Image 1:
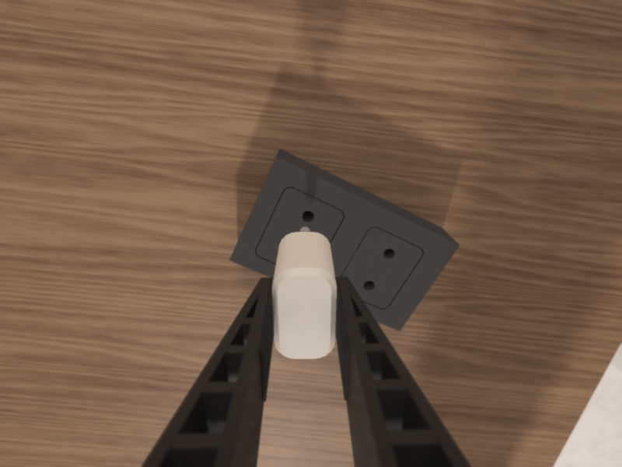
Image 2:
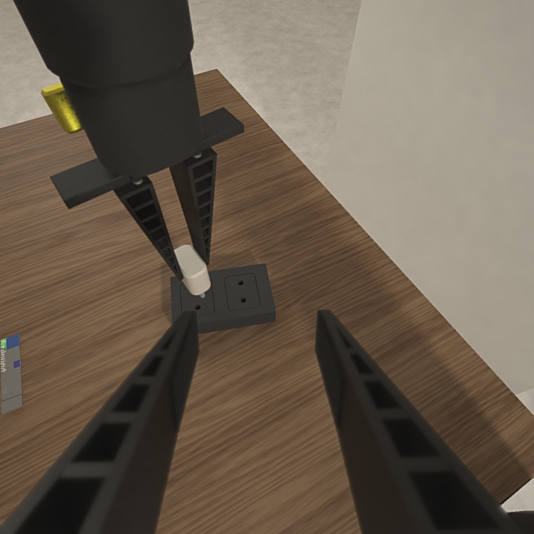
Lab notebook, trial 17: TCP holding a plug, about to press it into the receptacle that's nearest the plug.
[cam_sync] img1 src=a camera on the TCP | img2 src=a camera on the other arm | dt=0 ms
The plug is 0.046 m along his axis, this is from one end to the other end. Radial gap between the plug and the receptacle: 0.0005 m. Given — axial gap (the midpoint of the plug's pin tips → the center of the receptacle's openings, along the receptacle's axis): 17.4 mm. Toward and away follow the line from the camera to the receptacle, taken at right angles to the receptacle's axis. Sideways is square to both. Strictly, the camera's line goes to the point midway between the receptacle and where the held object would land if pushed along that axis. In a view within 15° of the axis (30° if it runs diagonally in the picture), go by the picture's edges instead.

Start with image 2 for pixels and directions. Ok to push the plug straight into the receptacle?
No. Roll the plug 26.1° clockwise, as seen from its back end. Shift the plug 3 mm left. Then slide it straight in.
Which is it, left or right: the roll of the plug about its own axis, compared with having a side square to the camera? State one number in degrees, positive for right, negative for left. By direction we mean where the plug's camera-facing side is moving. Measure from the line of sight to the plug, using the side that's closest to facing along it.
15.2
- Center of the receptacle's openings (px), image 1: (299, 234)
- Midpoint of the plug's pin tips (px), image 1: (305, 252)
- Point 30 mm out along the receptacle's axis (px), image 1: (297, 263)
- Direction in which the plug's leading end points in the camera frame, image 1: [-0.01, -0.38, 0.92]
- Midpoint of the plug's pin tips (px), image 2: (197, 288)
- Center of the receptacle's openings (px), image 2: (196, 298)
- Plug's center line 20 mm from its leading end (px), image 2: (193, 276)
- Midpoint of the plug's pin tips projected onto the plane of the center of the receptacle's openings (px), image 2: (200, 297)
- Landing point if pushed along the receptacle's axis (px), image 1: (305, 236)
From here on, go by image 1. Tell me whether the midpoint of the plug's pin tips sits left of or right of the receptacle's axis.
Right
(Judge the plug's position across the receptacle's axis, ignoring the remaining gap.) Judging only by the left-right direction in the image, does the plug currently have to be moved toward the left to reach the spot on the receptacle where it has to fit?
Yes
